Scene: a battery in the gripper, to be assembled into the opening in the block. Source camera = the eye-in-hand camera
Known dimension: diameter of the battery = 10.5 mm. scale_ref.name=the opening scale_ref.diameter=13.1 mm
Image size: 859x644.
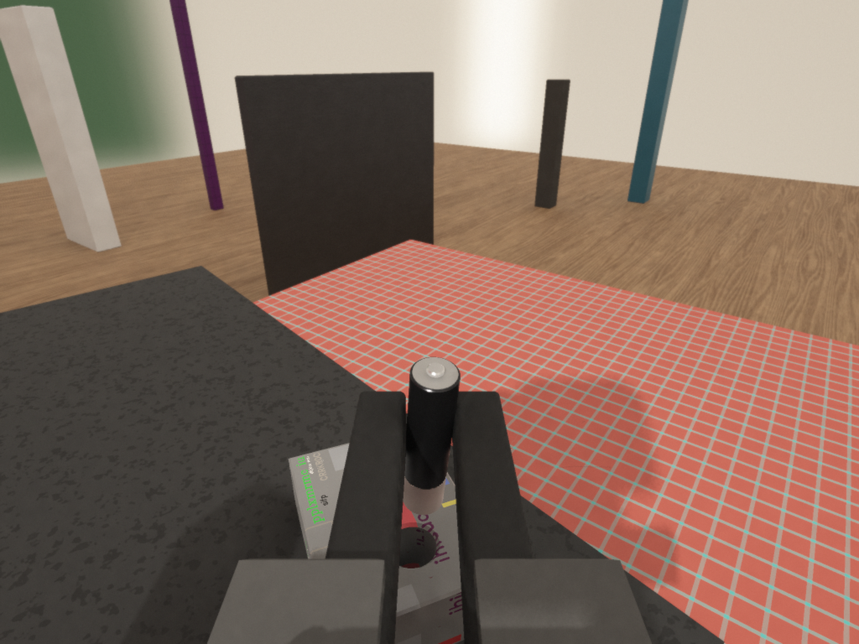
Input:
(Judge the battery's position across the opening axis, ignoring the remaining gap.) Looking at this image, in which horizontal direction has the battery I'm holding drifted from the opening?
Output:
To the right.
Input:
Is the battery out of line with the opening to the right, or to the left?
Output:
right
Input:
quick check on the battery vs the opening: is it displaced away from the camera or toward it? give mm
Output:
away from the camera, 3 mm
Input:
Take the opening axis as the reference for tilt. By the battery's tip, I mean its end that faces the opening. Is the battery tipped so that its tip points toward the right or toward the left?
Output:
Its tip points toward the left.
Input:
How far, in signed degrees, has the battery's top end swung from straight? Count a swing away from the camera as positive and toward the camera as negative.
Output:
-11°
